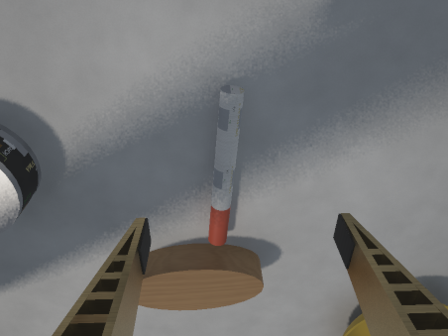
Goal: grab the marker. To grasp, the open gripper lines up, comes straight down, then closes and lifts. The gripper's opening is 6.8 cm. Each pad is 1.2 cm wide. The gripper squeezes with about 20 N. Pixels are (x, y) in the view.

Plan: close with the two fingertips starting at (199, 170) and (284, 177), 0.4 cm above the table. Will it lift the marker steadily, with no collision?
Yes.
